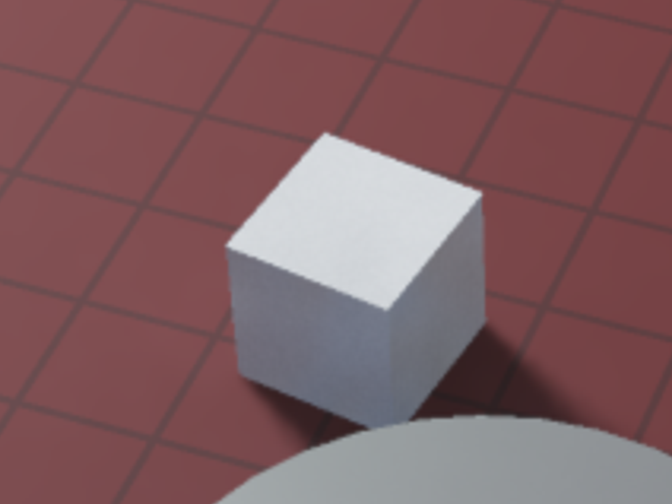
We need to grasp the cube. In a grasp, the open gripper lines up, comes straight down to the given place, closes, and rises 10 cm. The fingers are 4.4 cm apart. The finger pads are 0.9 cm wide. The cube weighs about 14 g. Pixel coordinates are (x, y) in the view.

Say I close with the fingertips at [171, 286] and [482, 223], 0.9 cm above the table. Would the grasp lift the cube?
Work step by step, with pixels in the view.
Way in: clear.
The fingers overlap it by 1.6 cm from their tips.
They meet a corner or a slope.
That's too steep for friction to hold.
Answer: No
